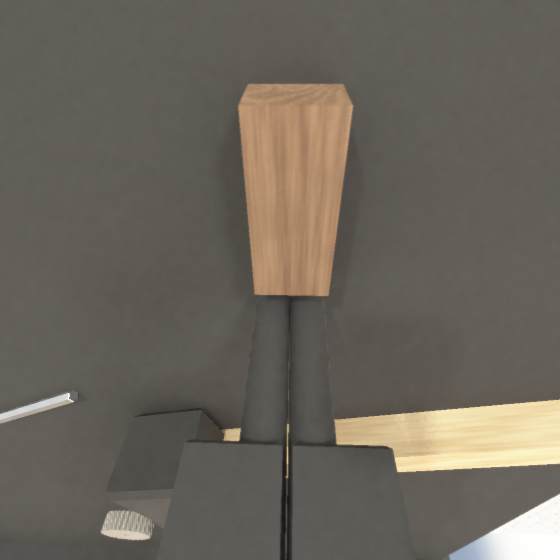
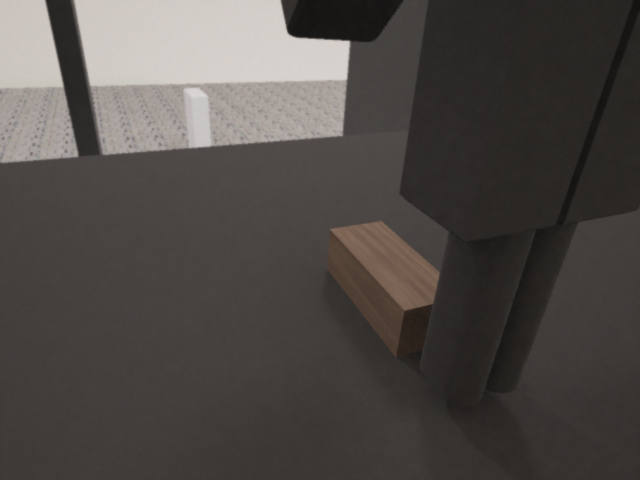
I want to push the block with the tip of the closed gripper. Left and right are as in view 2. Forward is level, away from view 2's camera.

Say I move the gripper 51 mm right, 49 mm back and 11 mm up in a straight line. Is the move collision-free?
Yes.
